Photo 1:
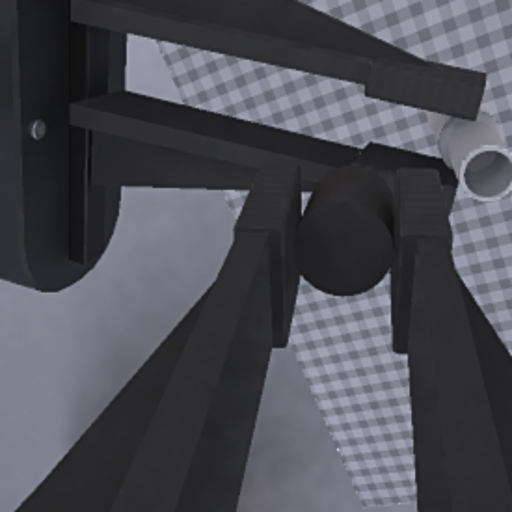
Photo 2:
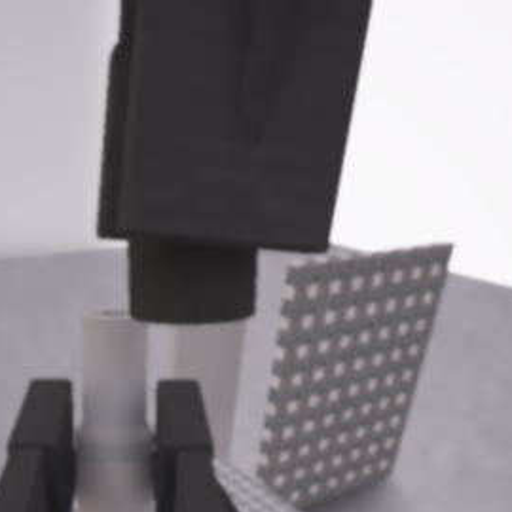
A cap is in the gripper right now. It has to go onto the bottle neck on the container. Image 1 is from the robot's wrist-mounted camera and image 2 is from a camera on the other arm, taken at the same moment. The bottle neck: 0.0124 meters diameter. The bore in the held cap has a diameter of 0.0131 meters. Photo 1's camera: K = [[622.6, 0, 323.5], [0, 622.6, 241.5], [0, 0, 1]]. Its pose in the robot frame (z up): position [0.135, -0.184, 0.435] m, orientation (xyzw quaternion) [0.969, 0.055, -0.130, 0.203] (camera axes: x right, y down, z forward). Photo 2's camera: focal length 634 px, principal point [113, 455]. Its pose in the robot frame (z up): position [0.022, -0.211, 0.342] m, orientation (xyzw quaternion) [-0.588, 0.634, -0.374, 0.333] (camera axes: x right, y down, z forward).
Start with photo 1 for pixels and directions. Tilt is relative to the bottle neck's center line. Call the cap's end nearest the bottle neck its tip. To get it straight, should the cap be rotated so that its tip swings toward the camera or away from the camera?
Toward the camera
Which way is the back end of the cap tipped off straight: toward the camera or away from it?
The back end is tipped toward the camera.
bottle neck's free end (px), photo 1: [488, 174]
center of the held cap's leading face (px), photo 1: [351, 206]
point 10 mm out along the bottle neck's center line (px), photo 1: [497, 190]
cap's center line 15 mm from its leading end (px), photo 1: [346, 231]
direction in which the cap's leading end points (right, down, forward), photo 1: [0.11, -0.36, 0.92]
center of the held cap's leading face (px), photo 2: [191, 315]
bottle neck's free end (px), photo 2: [114, 313]
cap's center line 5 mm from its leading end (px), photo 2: [191, 279]
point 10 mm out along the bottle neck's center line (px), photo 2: [114, 256]
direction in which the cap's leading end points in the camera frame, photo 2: [0.04, 0.94, 0.35]
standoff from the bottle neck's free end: 2 mm
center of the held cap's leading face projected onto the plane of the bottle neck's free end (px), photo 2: [191, 331]
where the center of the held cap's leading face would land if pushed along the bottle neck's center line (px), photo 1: [352, 202]
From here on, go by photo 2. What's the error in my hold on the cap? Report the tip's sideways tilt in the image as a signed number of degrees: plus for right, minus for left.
2°
